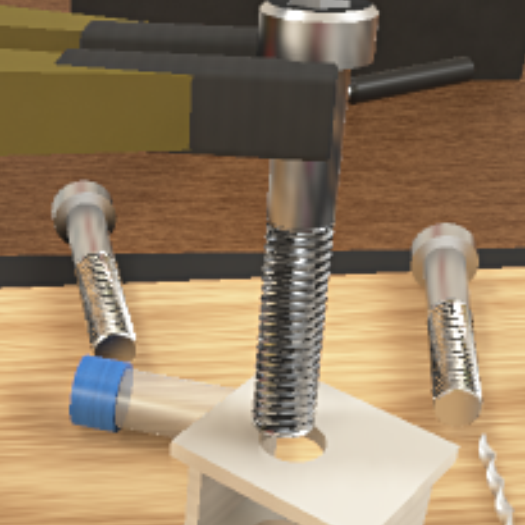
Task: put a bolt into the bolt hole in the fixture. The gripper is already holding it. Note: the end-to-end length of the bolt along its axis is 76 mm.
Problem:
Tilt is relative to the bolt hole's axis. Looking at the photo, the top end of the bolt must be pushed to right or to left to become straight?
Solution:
right
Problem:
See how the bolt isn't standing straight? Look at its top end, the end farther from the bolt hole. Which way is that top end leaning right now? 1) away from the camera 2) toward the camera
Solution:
1
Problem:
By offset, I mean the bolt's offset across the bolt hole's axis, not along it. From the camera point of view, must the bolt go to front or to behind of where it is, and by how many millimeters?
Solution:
To front, 2.1 mm
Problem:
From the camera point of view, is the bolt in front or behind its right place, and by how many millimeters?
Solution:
Behind, 2.1 mm
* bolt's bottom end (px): (282, 423)
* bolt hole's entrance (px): (292, 440)
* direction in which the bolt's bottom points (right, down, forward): [-0.01, 0.87, 0.49]
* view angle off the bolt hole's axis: 51.1°
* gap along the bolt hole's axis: 1.9 mm
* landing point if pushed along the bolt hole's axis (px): (281, 432)
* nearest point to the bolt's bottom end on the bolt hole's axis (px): (293, 432)
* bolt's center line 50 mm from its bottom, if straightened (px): (314, 182)
